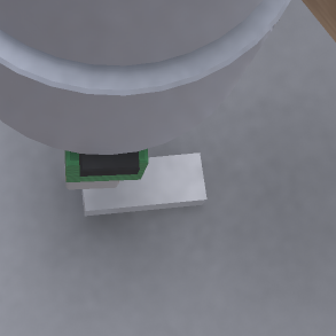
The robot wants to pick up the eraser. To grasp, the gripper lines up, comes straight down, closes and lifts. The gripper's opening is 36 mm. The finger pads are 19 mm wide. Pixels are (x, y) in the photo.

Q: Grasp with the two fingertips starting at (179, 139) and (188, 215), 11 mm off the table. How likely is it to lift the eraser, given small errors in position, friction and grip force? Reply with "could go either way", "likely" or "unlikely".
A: could go either way
